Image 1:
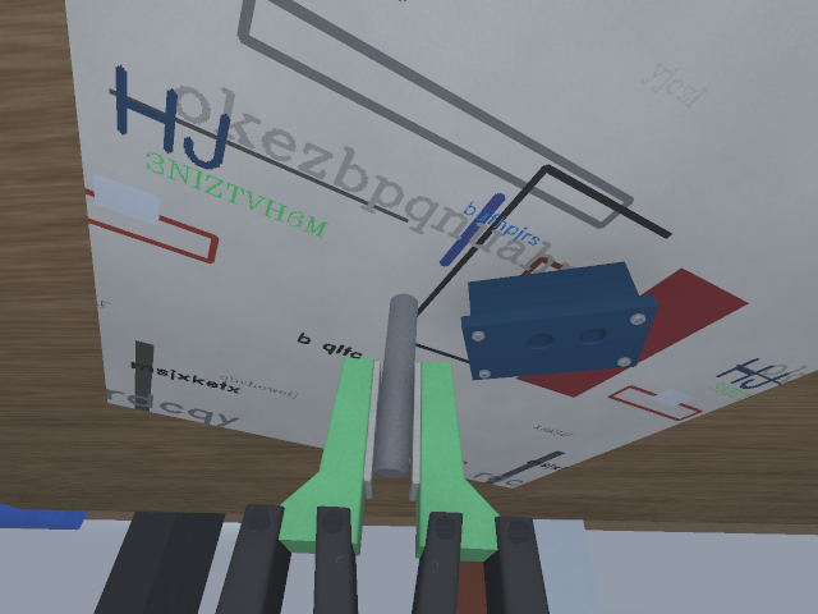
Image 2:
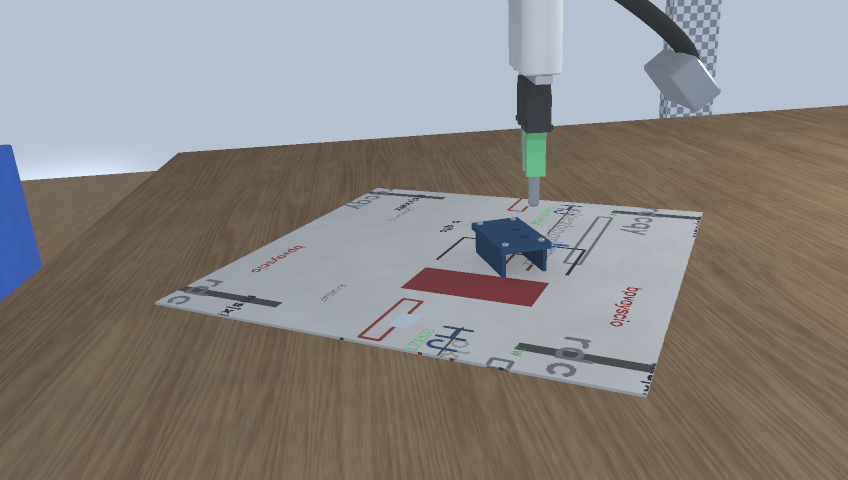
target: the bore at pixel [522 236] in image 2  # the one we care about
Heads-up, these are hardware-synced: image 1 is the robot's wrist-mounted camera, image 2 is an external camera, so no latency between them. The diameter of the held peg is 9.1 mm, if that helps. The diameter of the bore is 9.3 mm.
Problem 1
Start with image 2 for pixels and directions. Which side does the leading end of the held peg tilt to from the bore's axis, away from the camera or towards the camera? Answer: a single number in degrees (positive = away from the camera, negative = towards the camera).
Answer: -2
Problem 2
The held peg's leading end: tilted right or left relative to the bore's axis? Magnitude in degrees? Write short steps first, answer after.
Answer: Leading end at (533, 205)
20 mm back along its center line: (534, 182)
If it were straight, that would be at (533, 182)
The difference has a component of 0.5 px right
At about 1.23 px/mm, that's 0.5 / 1.23 = 0.4 mm
Its back end leans asin(0.4 / 20) = 1° that way, so its leading end points left
Answer: 1° left
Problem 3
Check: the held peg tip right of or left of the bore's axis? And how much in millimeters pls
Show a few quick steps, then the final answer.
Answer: Leading end at (533, 205), bore at (522, 236)
Gap along the axis ≈ 2.4 mm
Pushed straight in, it lands at (533, 208)
Its miss has a component of 10.8 px right
Scale that way ≈ 1.28 px/mm
Offset = 10.8 / 1.28 = 8.4 mm
Answer: 8.4 mm right
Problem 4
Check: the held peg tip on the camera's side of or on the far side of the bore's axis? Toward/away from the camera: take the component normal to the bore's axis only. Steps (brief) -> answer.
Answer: Image 2: leading end at (533, 205), bore at (522, 236)
Image 1: leading end at (404, 300), bore at (593, 336)
Let g be the gap along the axis, d the offset away from image 2's camera, and s the offset to the right in image 2
s ≈ 8.4 mm
In image 2 it looks 25.7 mm out along the axis: 0.95 g + 0.33 d = 25.7
In image 1 it looks -51.3 mm across the axis (right is positive): -0.79 d + 0.61 s = -51.3
Solving: g = 2.2 mm, d = 71.4 mm
Answer: far side
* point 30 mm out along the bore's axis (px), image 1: (616, 412)
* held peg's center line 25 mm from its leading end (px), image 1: (399, 364)
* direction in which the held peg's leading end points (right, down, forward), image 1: [0.06, -0.76, 0.65]
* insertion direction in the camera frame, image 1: [0.03, -0.78, 0.63]
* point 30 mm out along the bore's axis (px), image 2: (522, 197)
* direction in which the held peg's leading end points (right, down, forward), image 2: [0.03, 0.95, 0.30]
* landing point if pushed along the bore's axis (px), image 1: (404, 294)
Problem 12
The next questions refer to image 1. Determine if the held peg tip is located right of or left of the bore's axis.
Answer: left
